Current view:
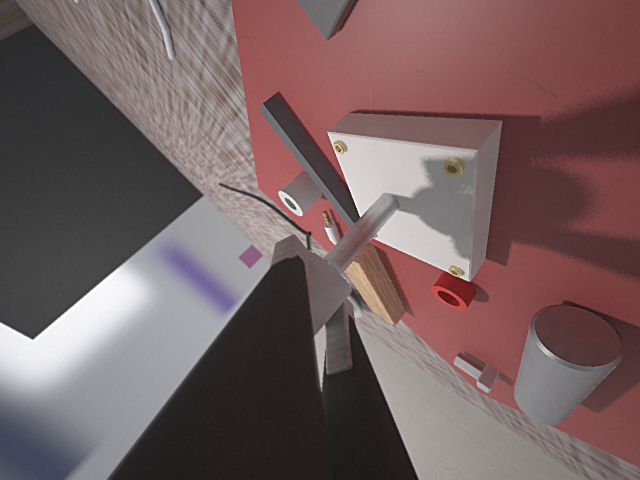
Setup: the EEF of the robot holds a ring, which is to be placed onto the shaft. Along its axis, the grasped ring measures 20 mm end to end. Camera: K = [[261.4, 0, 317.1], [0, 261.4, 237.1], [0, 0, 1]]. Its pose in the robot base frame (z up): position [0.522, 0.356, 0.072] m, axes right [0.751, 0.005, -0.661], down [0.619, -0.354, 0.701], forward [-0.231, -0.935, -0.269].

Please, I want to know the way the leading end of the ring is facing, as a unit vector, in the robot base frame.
[0.00, 0.00, -1.00]

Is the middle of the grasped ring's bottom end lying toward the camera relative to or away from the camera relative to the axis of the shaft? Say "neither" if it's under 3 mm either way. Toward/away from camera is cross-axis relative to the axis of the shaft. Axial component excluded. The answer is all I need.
neither

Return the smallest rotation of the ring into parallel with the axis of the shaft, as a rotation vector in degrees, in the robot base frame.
[0, 0, 0]
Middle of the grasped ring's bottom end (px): x=328, y=270
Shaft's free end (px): x=333, y=265
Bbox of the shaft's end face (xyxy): [324, 257, 342, 273]
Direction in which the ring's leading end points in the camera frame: [0.66, -0.70, 0.27]
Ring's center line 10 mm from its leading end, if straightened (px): x=309, y=291
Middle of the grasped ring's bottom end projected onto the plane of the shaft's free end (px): x=333, y=265
